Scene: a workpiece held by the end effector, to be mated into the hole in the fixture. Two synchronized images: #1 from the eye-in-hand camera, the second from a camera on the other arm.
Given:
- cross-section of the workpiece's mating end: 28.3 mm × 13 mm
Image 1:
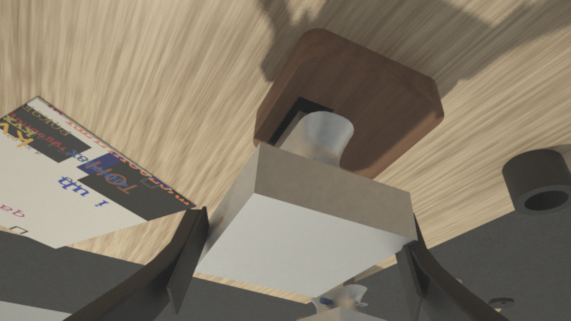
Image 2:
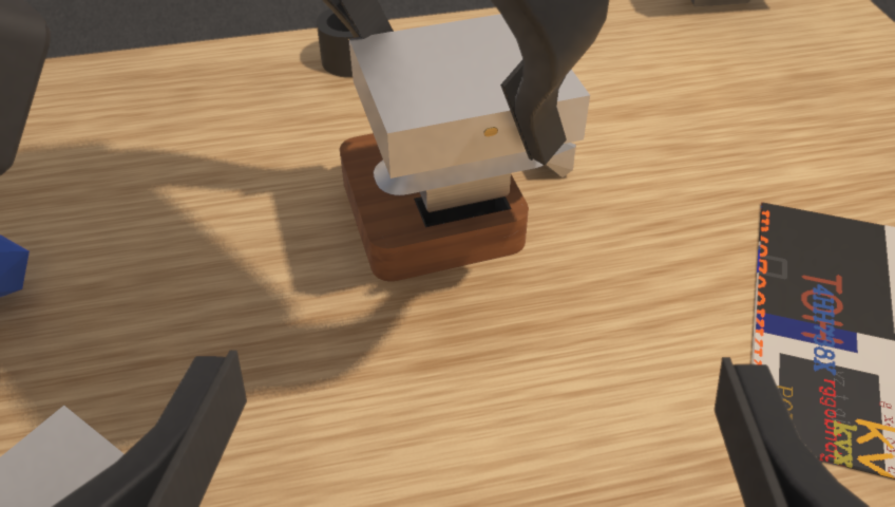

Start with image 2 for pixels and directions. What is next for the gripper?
It's lined up and straight, so slide it straight in.
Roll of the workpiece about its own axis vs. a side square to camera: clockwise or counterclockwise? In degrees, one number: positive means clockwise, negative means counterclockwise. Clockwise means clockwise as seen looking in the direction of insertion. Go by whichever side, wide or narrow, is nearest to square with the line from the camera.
-18.1
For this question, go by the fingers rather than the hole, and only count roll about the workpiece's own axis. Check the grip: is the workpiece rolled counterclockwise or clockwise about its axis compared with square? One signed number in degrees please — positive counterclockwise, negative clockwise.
-28.8
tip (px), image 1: [298, 137]
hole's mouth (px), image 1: [298, 127]
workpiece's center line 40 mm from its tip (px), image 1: [293, 231]
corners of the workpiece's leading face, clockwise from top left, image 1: [299, 110], [329, 122], [296, 160], [269, 151]
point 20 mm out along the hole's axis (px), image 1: [296, 168]
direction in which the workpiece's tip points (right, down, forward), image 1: [0.06, -0.79, 0.60]
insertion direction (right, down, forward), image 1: [0.05, -0.79, 0.61]
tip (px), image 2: [462, 191]
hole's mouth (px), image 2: [462, 203]
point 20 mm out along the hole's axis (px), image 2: [462, 157]
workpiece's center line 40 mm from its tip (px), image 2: [464, 91]
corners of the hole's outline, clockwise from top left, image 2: [416, 199], [495, 182], [509, 208], [427, 225]
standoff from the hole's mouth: 5.3 mm
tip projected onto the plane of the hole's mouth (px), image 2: [462, 203]
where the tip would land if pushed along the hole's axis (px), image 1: [298, 127]
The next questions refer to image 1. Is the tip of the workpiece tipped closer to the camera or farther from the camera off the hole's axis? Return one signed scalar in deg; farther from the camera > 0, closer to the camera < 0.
0.0
